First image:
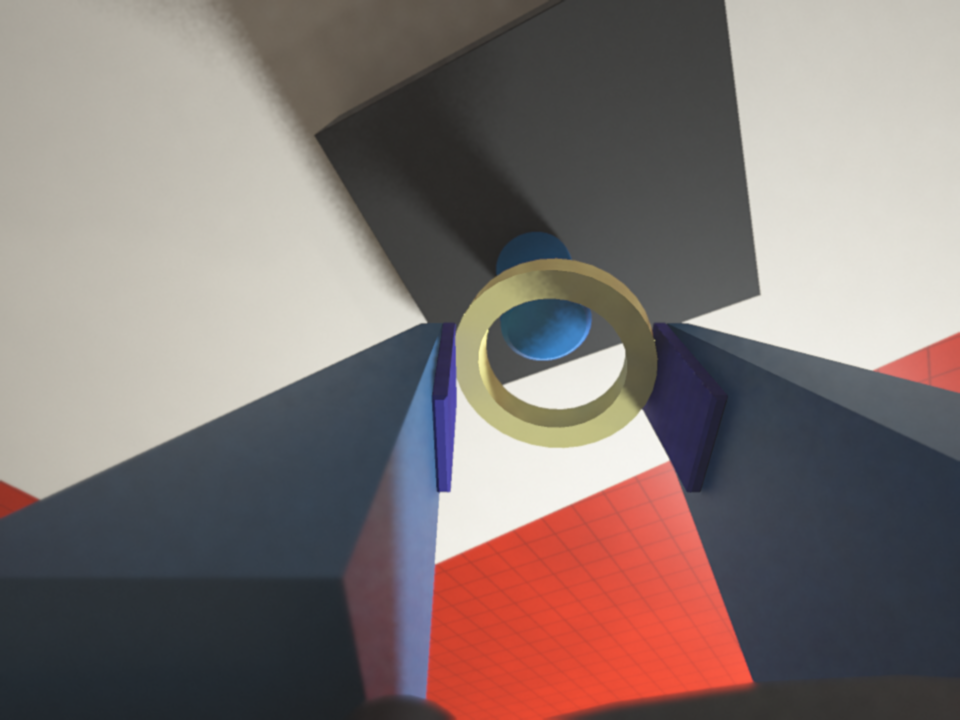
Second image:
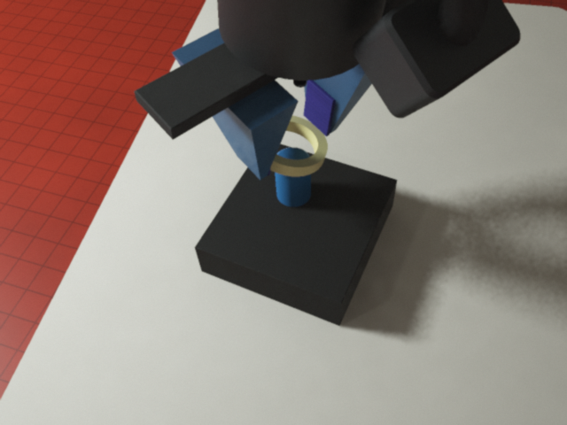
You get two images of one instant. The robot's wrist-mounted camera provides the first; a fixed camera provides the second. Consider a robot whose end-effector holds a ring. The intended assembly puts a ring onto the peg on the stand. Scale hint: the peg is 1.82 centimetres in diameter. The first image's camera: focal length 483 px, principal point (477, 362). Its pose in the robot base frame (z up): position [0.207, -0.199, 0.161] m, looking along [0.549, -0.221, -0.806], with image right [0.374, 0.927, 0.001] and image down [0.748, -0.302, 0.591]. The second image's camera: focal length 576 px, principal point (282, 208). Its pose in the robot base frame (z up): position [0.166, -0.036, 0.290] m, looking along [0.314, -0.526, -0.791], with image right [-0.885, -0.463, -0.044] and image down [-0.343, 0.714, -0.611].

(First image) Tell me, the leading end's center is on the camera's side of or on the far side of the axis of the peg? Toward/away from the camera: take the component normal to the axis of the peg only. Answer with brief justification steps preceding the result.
The first image: leading end at (553, 351), peg at (546, 326)
The second image: leading end at (288, 149), peg at (292, 158)
Let g be the gap along the axis, d the offset away from the first image's camera, and s the offset to the right in the first image
s ≈ 0.3 mm
In the first image it looks 4.8 mm out along the axis: 0.54 g + 0.84 d = 4.8
In the second image it looks -1.8 mm across the axis (right is positive): -0.81 d - 0.58 s = -1.8
Solving: g = 5.8 mm, d = 2.0 mm
So: far side

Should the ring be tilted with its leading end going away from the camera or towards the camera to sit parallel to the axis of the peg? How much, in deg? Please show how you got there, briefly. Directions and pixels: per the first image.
Leading end at (553, 351)
10 mm back along its center line: (548, 377)
If it were straight, that would be at (560, 383)
The difference has a component of 7.9 px towards the camera
At about 4.44 px/mm, that's 7.9 / 4.44 = 1.8 mm
Its back end leans asin(1.8 / 10) = 10° that way, so its leading end points away from the camera
So: towards, 10°

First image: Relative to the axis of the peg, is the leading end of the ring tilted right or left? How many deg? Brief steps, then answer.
Leading end at (553, 351)
10 mm back along its center line: (548, 377)
If it were straight, that would be at (560, 383)
The difference has a component of 10.3 px left
At about 5.78 px/mm, that's 10.3 / 5.78 = 1.8 mm
Its back end leans asin(1.8 / 10) = 10° that way, so its leading end points right
So: right, 10°
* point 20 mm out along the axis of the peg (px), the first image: (560, 390)
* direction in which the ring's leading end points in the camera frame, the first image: [0.22, -0.47, 0.85]
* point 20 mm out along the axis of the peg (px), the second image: (291, 129)
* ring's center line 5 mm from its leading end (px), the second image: (290, 142)
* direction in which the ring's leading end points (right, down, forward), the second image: [-0.20, 0.63, 0.75]
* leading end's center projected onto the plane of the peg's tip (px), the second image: (288, 157)
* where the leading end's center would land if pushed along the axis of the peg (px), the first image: (549, 334)

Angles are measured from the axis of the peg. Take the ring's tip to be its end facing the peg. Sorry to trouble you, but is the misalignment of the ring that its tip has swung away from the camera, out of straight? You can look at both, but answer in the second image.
No

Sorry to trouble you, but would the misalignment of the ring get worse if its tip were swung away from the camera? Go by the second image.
No

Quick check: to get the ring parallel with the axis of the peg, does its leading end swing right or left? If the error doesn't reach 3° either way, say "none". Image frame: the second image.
right

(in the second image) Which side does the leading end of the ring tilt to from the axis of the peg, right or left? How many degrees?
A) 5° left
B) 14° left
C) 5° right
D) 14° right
B
